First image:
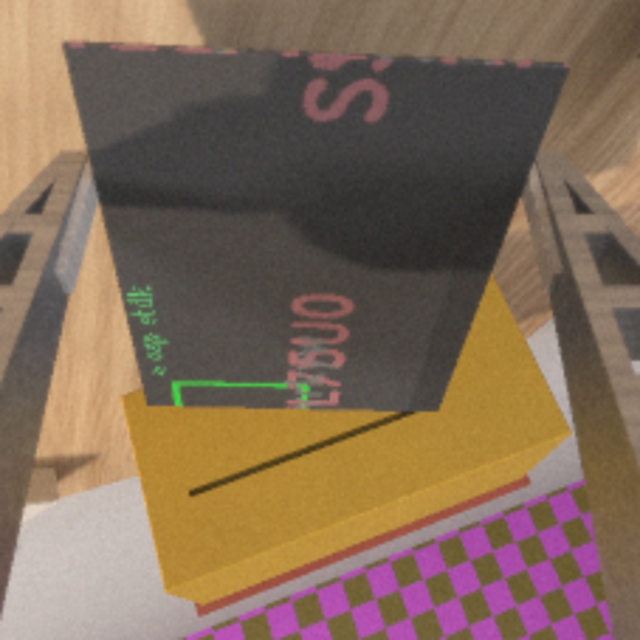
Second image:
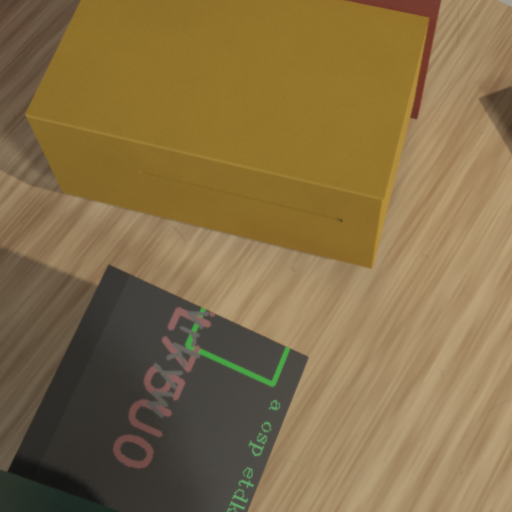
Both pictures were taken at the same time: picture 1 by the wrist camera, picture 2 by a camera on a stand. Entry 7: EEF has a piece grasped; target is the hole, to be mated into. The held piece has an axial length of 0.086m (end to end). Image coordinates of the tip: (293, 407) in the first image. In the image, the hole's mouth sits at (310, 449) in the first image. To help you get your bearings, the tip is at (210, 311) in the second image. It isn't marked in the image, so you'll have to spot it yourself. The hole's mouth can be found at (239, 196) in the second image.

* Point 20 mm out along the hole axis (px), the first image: (307, 427)
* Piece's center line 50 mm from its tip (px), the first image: (305, 250)
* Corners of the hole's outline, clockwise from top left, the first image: (191, 489), (420, 403), (423, 410), (193, 496)
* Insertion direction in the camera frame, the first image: [0.01, 0.51, 0.86]
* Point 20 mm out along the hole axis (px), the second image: (216, 265)
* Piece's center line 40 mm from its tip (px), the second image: (138, 472)
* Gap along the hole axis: 31.0 mm
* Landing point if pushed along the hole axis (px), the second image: (246, 201)
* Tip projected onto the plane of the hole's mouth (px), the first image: (299, 443)

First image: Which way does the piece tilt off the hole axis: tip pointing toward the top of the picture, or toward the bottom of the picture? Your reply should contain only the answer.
Down

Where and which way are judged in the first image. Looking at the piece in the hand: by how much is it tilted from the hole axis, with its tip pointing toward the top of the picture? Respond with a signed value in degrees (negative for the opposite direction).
-11

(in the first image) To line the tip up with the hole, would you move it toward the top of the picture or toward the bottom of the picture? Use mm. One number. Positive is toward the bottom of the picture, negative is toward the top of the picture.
+1.2

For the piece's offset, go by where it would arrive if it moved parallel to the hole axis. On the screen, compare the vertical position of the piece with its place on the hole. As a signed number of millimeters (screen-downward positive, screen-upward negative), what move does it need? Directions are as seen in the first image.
+1.2 mm

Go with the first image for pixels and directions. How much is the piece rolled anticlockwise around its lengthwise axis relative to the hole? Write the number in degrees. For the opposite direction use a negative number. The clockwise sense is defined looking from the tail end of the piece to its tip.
-20

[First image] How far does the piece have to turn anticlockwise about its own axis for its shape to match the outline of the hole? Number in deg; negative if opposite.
+20

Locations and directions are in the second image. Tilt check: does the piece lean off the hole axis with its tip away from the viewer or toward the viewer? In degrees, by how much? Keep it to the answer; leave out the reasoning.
Toward, 10°
